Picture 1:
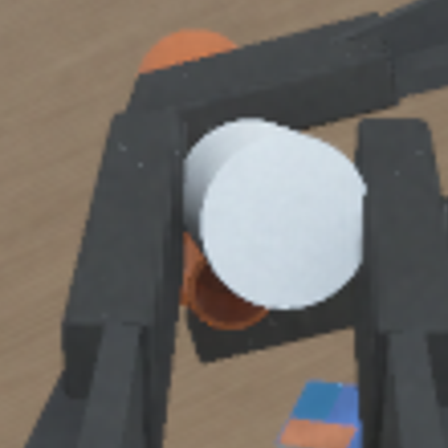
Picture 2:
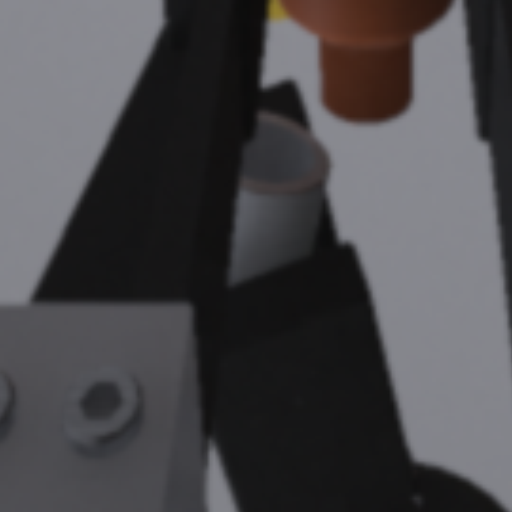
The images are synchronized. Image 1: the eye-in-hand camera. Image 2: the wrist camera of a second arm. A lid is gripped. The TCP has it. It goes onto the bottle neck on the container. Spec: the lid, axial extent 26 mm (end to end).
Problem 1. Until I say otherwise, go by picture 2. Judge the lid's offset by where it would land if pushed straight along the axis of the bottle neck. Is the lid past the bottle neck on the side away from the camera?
No
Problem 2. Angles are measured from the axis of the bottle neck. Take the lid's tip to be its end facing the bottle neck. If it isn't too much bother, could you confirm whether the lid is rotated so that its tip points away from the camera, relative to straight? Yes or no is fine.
Yes
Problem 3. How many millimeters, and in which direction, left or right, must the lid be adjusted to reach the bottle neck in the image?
14 mm, right
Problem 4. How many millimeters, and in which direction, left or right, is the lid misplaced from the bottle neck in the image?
14 mm, left
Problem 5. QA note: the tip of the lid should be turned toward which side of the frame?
Left
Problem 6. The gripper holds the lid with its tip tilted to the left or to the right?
The tip is tilted to the right.
